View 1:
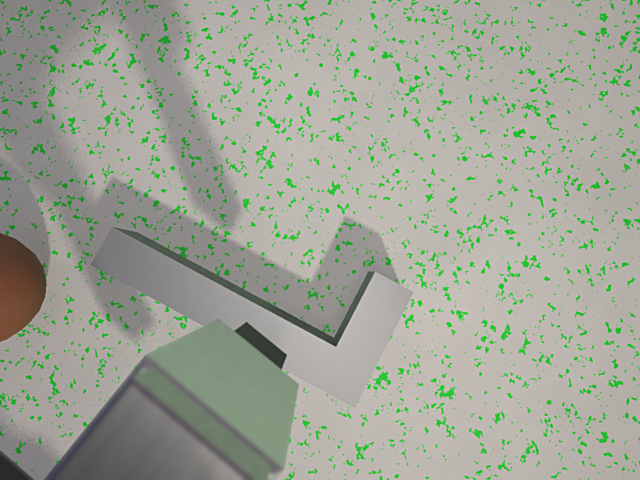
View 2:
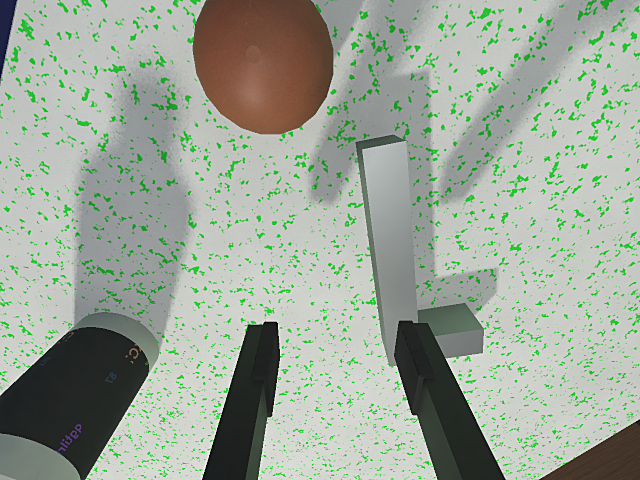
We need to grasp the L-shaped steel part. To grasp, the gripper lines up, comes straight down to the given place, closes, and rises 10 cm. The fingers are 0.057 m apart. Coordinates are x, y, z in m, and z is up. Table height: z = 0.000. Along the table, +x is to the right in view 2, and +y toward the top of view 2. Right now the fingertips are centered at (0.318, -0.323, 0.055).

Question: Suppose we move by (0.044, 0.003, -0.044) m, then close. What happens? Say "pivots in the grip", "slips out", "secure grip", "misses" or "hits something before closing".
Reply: secure grip

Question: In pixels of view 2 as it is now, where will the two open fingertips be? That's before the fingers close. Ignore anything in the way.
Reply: (358, 284) and (450, 283)

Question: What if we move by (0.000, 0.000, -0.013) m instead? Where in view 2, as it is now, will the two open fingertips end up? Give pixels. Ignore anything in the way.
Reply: (281, 322) and (390, 321)

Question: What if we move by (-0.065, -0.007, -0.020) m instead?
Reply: (166, 324) and (268, 323)

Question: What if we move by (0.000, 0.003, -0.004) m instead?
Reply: (279, 330) and (394, 329)

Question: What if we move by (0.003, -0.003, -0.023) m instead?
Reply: (290, 313) and (391, 312)

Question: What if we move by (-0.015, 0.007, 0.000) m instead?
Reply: (247, 329) and (366, 327)

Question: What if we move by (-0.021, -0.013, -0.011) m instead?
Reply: (243, 344) and (349, 343)

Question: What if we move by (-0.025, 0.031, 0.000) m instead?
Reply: (219, 286) and (347, 285)

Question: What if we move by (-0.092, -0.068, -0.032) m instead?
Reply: (153, 383) and (238, 382)
